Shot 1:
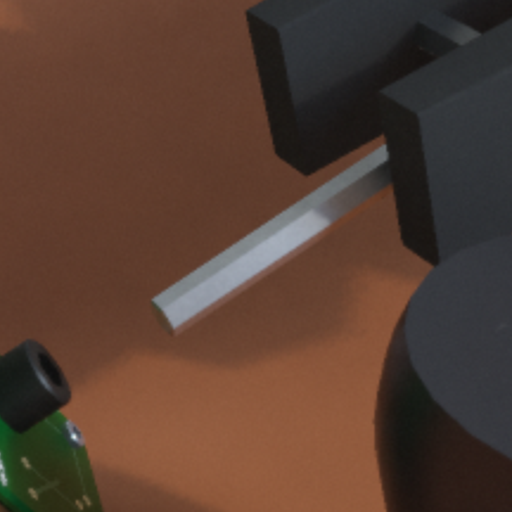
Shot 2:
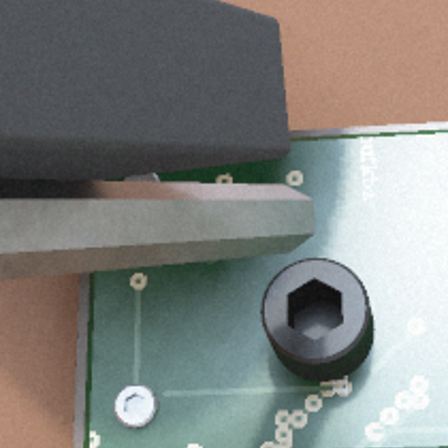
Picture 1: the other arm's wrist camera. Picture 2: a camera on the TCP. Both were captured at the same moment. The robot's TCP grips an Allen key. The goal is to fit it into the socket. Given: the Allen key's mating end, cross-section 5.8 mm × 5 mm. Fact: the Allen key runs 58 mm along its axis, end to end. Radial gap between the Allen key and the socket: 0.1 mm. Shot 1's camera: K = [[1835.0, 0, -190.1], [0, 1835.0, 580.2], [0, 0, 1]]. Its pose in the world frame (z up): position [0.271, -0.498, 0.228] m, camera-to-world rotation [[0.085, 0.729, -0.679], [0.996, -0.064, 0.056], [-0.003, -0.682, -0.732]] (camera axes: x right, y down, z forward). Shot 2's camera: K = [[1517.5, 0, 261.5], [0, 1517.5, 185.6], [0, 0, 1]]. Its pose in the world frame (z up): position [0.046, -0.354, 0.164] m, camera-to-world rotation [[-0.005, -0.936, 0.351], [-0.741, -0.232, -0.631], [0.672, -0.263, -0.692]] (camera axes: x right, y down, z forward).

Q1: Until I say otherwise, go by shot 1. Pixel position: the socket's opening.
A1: (50, 369)
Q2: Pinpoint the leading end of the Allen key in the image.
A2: (160, 319)
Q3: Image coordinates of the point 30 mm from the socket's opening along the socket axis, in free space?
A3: (241, 242)
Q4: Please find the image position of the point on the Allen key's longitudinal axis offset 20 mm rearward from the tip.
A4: (289, 233)
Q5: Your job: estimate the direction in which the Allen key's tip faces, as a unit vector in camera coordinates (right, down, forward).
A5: [-0.83, 0.55, 0.02]
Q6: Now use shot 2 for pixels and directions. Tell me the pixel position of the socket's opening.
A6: (314, 308)
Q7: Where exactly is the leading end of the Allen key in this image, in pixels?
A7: (288, 218)
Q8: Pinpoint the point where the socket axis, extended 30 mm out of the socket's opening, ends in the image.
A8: (276, 200)
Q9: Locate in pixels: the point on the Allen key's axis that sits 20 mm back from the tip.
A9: (189, 222)
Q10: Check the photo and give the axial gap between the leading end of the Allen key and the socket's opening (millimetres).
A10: 16.5 mm
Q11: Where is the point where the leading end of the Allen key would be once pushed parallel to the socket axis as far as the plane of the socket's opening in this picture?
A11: (308, 275)
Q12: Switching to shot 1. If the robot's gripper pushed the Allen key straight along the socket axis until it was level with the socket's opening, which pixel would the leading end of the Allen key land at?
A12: (56, 388)
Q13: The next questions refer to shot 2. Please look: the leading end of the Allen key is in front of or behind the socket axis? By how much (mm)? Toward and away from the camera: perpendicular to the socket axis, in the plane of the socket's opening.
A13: behind, 3.3 mm
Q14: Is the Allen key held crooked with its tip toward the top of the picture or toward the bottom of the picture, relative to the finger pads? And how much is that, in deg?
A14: 0°
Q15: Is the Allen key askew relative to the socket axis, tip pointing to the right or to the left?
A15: right
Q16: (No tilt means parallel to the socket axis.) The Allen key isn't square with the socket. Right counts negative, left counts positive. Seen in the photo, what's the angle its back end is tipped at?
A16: 20°
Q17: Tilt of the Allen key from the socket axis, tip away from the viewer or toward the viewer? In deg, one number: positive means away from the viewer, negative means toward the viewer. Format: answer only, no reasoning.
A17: 14
